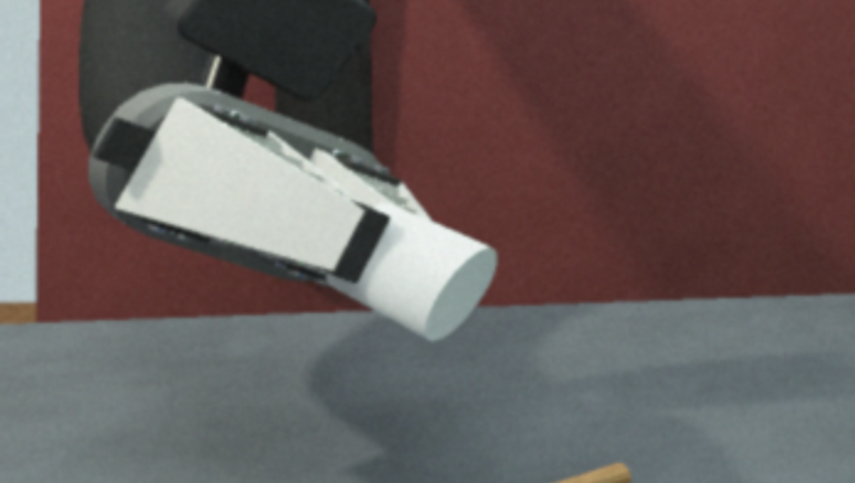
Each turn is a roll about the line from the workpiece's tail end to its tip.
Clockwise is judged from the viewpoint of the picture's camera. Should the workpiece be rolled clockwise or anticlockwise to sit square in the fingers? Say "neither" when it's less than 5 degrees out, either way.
Anticlockwise

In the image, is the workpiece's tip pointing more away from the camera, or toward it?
Toward
